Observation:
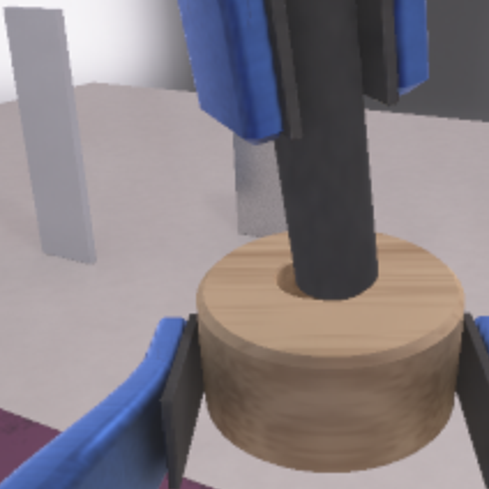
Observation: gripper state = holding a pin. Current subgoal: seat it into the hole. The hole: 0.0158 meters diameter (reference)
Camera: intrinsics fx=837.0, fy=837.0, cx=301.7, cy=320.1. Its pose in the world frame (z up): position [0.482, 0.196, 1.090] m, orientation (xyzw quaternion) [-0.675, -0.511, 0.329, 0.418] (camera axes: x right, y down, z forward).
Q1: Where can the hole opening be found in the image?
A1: (318, 276)
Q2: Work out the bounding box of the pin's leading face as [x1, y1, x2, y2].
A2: [304, 262, 371, 301]
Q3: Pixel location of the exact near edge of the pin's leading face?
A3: (338, 301)
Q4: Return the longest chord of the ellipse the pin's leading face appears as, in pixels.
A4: 68 px
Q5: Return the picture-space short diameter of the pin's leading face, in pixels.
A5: 38 px
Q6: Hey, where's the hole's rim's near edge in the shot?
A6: (317, 297)
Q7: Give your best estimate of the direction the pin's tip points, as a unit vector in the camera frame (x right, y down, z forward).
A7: [0.13, 0.80, 0.59]
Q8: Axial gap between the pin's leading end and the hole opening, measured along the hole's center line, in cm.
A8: 1.1 cm
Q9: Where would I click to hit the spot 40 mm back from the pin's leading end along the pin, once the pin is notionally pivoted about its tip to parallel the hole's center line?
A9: (340, 21)
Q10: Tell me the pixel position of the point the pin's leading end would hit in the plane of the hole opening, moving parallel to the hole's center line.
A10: (337, 337)
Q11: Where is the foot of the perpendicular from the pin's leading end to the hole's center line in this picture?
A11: (317, 223)
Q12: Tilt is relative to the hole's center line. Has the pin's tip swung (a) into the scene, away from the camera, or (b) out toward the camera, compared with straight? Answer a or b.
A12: a
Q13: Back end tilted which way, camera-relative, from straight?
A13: Toward the camera.
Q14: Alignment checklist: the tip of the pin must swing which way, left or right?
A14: left
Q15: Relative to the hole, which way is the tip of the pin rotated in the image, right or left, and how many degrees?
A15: Right, 6 degrees
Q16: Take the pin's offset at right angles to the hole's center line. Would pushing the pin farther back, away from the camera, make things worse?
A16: No
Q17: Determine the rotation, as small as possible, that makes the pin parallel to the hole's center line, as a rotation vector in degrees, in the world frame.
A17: [-7, -2, 1]
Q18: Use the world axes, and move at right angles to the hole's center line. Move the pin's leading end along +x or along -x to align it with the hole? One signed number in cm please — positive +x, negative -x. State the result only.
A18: -2.1
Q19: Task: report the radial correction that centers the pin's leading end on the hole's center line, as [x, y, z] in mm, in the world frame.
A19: [-20.7, 2.7, 2.5]
